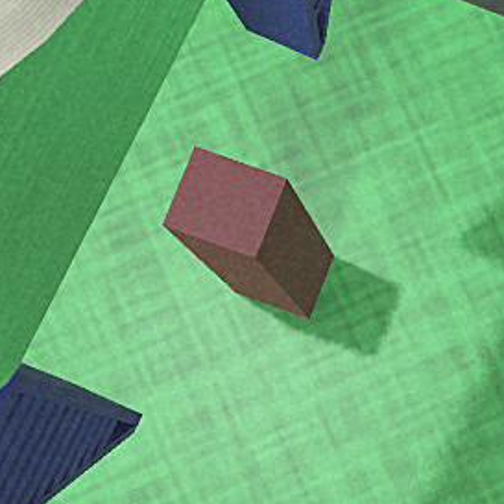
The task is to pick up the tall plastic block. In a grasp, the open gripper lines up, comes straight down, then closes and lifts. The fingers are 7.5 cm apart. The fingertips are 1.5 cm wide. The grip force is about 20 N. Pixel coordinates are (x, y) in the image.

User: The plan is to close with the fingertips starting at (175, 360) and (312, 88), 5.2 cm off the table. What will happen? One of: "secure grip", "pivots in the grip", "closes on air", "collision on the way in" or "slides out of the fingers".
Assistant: secure grip
